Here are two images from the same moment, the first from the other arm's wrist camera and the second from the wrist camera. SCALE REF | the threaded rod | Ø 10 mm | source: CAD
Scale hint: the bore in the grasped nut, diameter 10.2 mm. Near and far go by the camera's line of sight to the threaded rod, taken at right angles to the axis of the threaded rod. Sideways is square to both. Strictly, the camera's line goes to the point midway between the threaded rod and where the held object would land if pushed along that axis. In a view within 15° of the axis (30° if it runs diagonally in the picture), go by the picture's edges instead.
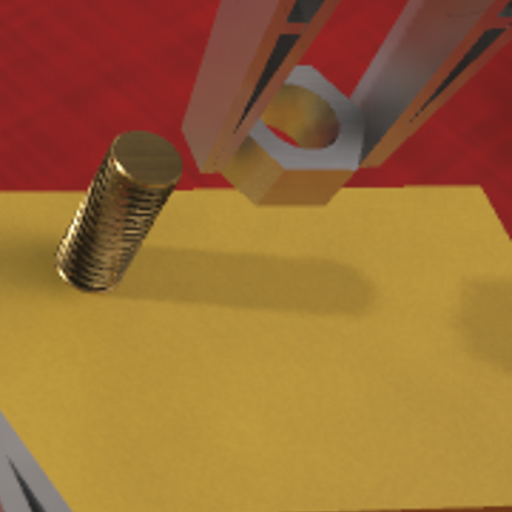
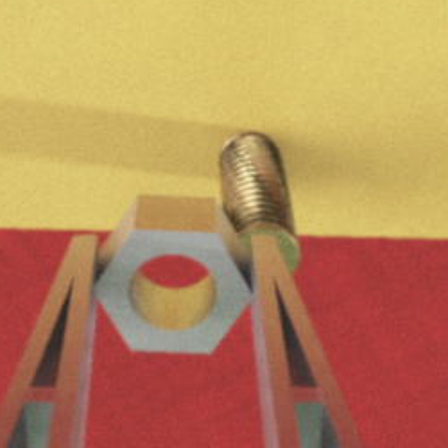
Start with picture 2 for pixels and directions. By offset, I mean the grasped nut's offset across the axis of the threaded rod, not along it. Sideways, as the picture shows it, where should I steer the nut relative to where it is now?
Further right
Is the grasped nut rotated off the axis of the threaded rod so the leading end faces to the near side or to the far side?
Far side
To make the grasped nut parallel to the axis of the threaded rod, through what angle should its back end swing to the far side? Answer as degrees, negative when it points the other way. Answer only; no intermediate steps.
4
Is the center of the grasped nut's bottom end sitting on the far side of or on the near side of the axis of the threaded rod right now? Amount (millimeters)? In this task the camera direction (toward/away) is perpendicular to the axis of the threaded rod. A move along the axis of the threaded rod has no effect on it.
Near side, 6.7 mm
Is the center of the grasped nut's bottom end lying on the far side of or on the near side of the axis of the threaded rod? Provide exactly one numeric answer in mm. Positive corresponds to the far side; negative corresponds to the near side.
-6.7
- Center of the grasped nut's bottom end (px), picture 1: x=267, y=155
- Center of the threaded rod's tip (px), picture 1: x=147, y=156
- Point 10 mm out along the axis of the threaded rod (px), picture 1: x=174, y=108
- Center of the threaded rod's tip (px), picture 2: x=263, y=258
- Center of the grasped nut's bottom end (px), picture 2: x=174, y=253
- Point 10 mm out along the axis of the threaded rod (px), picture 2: x=270, y=307
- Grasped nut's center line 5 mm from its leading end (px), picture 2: x=173, y=275
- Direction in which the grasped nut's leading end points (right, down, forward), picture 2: [0.03, -0.32, 0.95]
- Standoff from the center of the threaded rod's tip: 7.1 mm
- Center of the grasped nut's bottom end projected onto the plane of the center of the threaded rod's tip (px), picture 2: x=174, y=220
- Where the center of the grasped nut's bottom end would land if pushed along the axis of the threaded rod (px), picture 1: x=246, y=188
